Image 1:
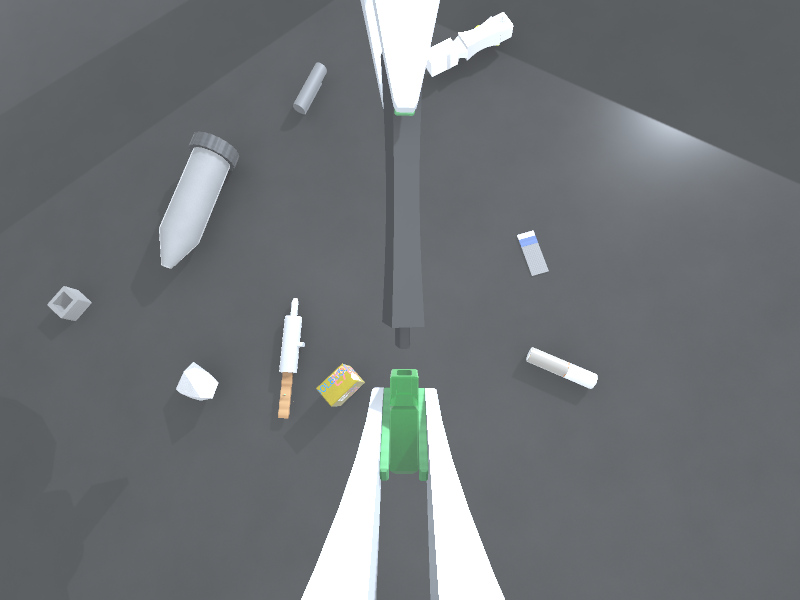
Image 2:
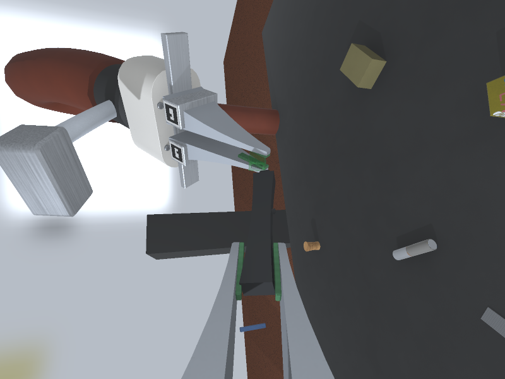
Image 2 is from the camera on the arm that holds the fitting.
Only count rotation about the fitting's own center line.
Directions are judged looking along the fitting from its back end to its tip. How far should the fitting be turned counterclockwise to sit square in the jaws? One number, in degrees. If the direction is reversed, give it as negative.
-10
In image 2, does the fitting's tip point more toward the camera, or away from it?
away
